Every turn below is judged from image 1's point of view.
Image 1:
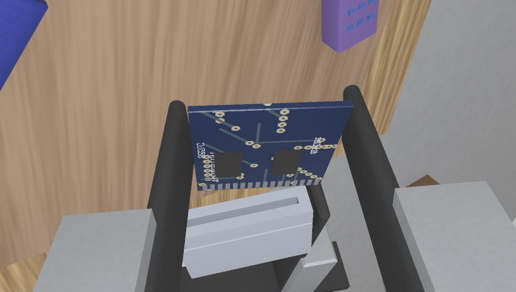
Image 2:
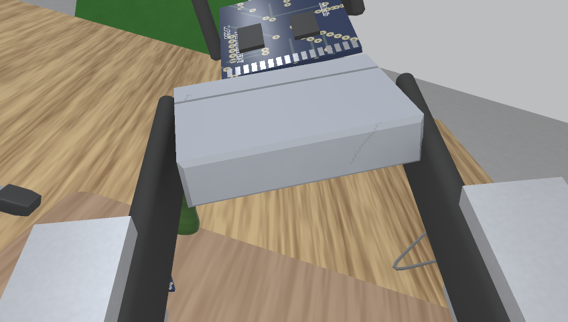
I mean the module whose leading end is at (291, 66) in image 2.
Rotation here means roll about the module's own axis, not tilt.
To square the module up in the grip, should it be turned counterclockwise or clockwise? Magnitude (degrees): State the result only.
Clockwise, 1°
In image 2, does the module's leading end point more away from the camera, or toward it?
Toward
